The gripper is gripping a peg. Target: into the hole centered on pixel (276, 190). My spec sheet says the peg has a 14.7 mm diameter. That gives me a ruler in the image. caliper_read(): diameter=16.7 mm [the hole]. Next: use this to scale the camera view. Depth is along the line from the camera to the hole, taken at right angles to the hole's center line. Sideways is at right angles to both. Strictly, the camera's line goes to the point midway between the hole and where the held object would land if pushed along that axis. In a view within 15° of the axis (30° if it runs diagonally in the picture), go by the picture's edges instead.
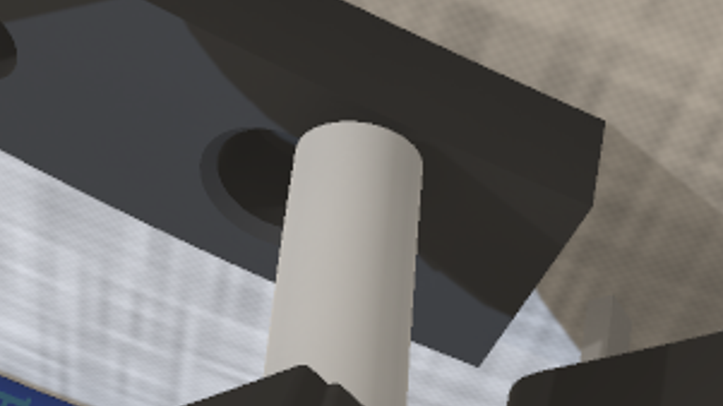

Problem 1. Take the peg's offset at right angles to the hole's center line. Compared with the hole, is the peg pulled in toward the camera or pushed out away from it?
Pulled in

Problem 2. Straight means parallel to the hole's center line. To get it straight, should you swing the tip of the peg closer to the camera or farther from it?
farther

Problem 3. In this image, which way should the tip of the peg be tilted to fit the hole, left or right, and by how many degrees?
Right, 11 degrees

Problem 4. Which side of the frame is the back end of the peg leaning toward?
Right

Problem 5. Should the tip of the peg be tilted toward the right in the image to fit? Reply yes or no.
yes

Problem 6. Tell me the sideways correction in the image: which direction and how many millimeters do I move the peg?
Left, 8 mm

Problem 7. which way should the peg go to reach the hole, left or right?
left
